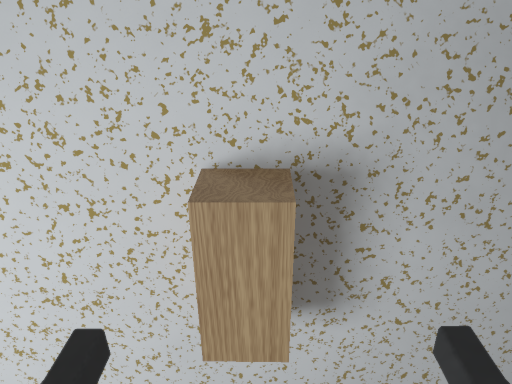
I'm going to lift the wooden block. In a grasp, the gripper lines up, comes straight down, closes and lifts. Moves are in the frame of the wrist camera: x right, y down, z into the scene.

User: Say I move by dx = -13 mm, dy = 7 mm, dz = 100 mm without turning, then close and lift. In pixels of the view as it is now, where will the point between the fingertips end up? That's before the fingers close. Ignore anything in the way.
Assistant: (242, 285)

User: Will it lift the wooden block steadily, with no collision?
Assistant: Yes.

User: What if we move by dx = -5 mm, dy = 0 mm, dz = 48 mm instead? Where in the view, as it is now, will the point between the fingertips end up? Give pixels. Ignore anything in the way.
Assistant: (254, 299)
